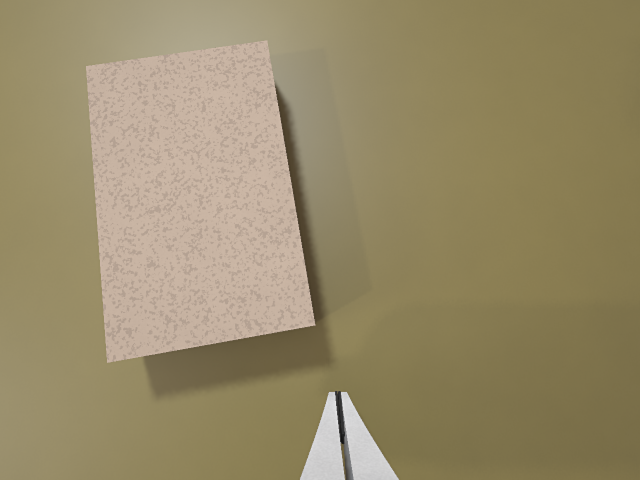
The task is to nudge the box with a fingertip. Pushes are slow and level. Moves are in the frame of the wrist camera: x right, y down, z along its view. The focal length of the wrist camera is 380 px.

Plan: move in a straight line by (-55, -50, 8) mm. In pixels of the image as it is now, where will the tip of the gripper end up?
(205, 268)

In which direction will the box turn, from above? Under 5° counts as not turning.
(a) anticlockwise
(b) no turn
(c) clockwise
c

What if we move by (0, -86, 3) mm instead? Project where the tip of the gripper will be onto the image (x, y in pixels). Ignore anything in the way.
(337, 180)

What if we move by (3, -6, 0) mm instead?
(346, 379)

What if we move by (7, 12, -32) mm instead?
(363, 476)

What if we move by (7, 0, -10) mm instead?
(356, 407)
